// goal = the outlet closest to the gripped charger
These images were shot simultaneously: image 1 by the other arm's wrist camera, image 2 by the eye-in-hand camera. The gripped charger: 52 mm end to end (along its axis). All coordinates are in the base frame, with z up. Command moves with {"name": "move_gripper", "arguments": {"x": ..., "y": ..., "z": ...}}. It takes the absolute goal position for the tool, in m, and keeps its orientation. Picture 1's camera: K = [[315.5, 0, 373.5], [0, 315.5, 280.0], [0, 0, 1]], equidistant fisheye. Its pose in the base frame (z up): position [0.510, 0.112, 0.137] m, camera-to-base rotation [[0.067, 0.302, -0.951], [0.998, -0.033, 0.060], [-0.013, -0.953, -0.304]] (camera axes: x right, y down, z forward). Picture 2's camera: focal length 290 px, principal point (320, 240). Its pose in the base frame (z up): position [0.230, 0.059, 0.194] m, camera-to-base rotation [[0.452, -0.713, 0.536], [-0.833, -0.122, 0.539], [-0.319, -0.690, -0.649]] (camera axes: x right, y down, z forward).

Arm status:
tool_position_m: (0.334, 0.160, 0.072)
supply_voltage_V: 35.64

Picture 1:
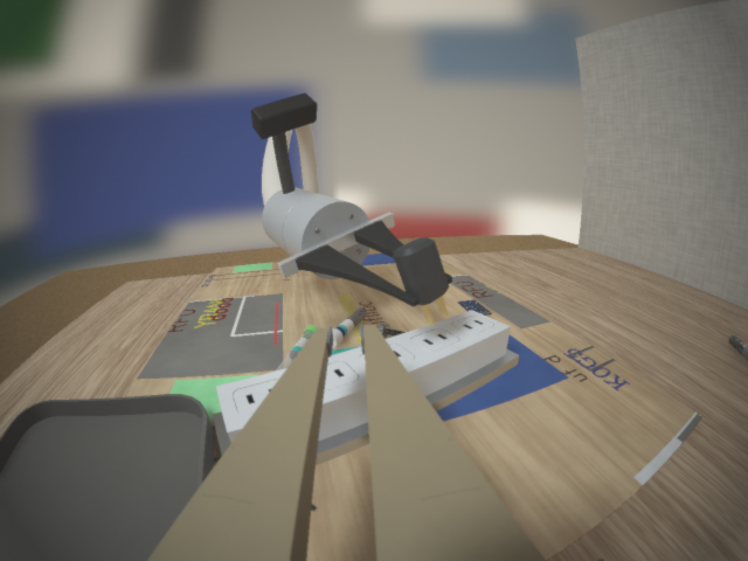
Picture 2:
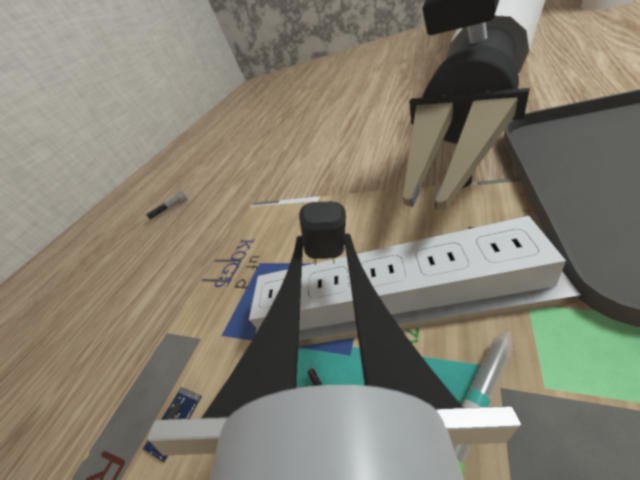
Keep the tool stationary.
{"name": "move_gripper", "arguments": {"x": 0.334, "y": 0.160, "z": 0.072}}
